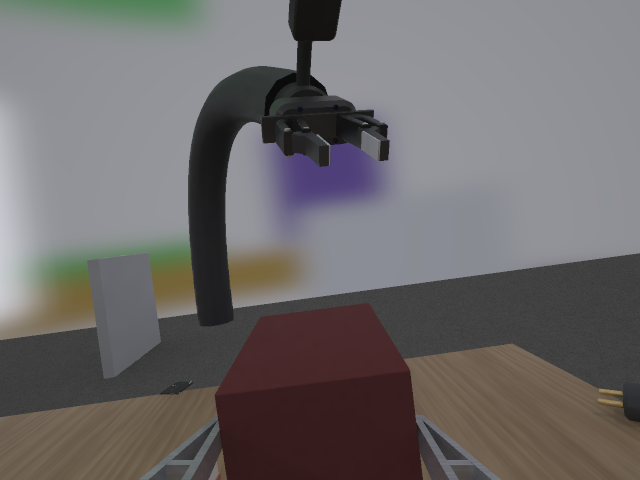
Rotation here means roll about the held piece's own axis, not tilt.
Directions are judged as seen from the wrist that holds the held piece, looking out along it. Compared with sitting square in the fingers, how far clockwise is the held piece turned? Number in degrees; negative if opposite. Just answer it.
-7
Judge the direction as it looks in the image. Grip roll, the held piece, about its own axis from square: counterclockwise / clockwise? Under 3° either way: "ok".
counterclockwise
